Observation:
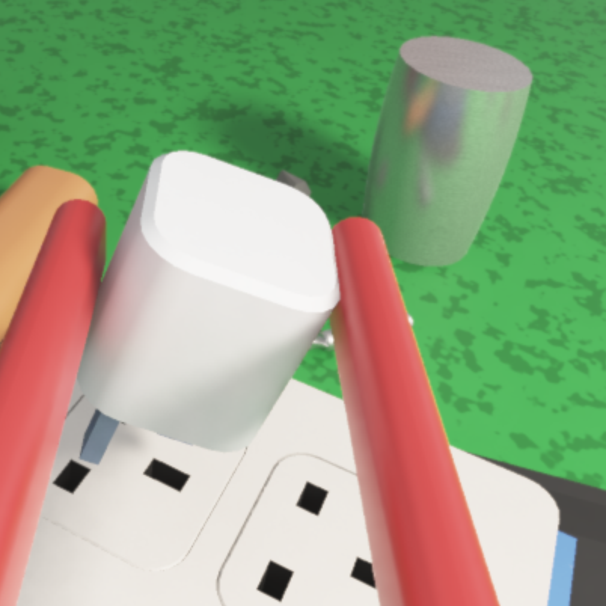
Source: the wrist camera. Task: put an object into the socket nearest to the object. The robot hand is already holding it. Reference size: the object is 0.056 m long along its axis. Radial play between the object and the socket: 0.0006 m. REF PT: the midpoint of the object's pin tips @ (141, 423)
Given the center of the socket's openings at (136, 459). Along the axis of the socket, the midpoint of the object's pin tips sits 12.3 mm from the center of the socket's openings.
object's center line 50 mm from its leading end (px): (232, 244)
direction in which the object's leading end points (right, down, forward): [-0.35, 0.80, 0.49]
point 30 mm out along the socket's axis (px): (148, 357)
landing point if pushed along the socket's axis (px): (136, 463)
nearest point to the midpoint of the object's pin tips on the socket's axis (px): (141, 420)
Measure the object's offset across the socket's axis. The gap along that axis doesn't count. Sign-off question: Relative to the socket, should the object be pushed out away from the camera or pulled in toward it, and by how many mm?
Out away from the camera, 1 mm
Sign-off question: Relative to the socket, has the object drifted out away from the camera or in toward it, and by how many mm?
In toward the camera, 1 mm
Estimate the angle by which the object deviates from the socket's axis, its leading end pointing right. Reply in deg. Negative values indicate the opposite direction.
-14.7
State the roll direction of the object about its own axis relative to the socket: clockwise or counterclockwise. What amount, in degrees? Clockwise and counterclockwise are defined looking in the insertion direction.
counterclockwise, 22.8°
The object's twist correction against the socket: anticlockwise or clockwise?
The twist correction is clockwise.
